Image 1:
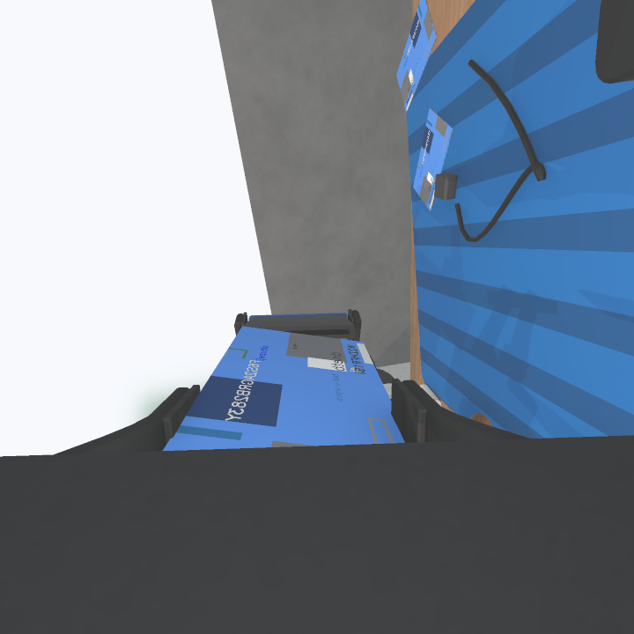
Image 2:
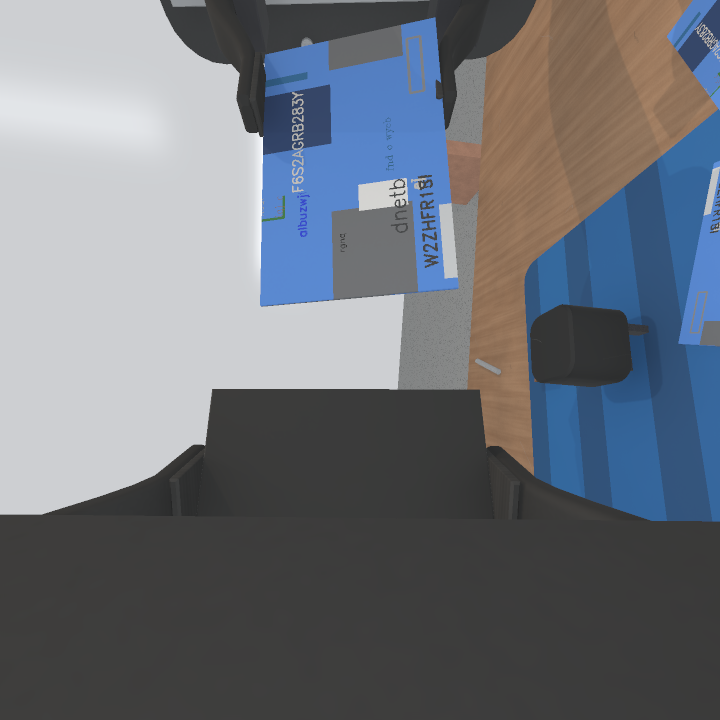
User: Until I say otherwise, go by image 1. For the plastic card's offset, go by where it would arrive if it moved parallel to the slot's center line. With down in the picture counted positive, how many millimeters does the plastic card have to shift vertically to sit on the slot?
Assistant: 4.7 mm
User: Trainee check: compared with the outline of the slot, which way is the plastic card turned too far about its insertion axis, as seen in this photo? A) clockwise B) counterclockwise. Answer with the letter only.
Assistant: A
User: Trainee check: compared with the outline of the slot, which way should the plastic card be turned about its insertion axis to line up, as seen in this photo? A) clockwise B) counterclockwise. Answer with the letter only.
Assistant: B
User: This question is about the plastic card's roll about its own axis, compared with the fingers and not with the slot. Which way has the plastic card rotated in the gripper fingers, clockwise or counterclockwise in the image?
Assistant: Clockwise
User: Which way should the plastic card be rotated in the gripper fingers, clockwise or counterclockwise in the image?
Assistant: Counterclockwise
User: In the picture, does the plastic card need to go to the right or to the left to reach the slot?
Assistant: It needs to go to the left.
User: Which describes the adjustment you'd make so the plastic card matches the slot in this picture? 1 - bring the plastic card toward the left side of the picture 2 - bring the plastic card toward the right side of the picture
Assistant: 1
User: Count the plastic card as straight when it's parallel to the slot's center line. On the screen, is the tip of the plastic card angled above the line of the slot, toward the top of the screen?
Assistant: Yes
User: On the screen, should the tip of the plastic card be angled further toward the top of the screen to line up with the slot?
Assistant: No
